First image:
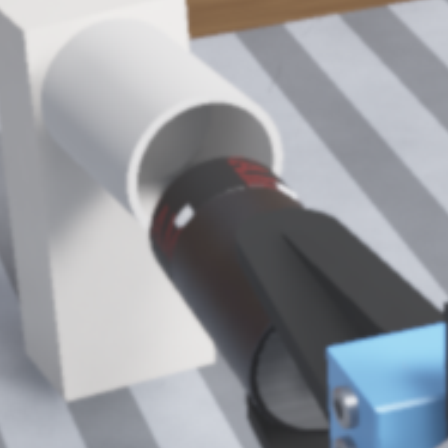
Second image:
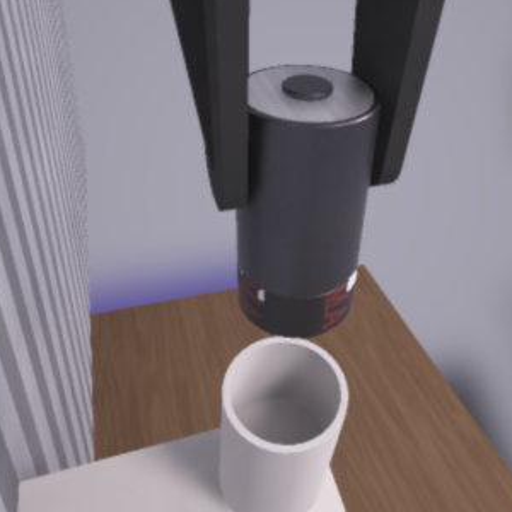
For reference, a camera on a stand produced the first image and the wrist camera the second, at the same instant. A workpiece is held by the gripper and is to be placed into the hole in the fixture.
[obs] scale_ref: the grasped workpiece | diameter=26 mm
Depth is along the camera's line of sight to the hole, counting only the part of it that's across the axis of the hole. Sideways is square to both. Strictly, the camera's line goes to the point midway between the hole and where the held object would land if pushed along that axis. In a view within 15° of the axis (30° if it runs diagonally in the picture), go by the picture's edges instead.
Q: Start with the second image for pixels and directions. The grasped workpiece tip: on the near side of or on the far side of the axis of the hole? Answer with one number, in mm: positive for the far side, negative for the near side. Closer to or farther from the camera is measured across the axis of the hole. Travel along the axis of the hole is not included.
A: 8.7
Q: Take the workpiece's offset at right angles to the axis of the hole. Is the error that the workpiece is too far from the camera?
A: Yes
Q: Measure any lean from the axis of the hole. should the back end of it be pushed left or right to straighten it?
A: right
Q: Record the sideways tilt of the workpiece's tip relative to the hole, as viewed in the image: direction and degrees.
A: Right, 4.4°
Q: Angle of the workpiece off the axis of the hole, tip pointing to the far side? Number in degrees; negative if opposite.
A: -3.9
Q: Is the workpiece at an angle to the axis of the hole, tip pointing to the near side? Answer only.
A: Yes
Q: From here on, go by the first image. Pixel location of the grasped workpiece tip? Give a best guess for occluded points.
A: [219, 222]
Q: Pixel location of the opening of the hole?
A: [205, 171]
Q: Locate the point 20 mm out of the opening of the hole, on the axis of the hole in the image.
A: [253, 213]
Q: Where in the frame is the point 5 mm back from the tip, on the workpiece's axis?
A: [229, 235]
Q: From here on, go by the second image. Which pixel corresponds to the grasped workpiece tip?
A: [295, 294]
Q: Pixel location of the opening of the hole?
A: [286, 389]
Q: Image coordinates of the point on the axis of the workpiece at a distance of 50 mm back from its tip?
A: [307, 90]
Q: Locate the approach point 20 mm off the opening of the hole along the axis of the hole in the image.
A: [294, 340]
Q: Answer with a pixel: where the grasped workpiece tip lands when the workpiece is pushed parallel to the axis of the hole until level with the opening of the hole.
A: [285, 358]
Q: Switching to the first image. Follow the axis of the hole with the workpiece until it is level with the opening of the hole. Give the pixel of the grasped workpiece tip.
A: [161, 170]
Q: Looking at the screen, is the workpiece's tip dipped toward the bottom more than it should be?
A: No
